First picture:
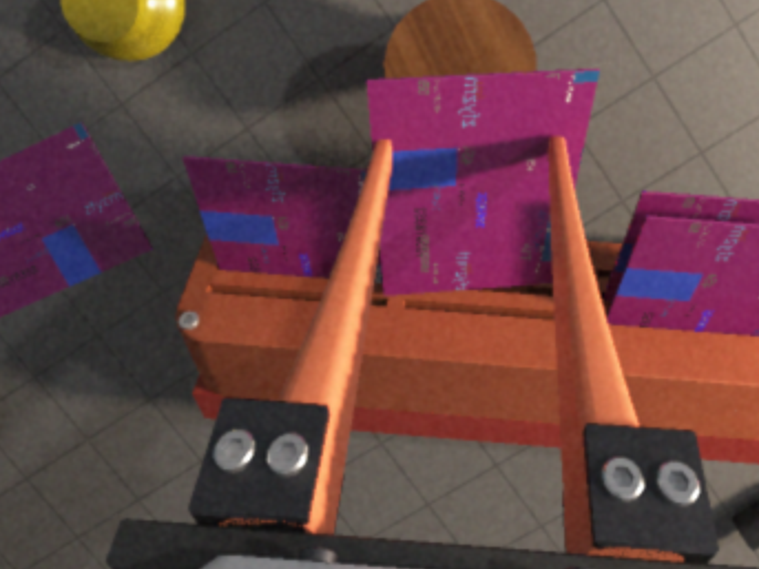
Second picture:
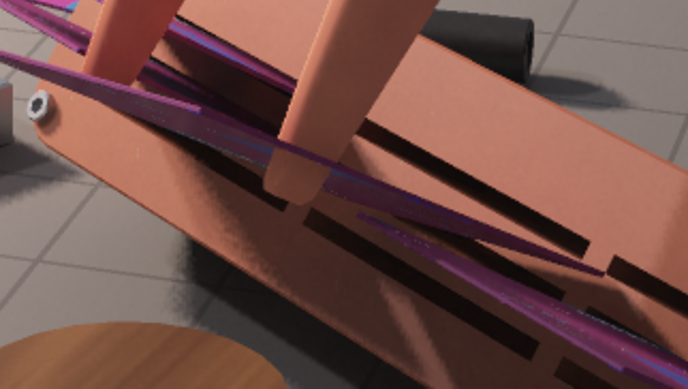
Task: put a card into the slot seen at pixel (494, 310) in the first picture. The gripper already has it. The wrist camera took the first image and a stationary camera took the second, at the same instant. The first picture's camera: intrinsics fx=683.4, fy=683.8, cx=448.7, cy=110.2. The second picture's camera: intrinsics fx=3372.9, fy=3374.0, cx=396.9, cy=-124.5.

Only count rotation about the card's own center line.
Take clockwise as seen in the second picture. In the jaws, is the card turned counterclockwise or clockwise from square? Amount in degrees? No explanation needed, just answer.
counterclockwise, 9°

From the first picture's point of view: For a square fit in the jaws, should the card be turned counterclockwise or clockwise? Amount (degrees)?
clockwise, 9°

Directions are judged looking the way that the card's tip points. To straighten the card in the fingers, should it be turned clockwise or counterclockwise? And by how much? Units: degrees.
clockwise, 9°
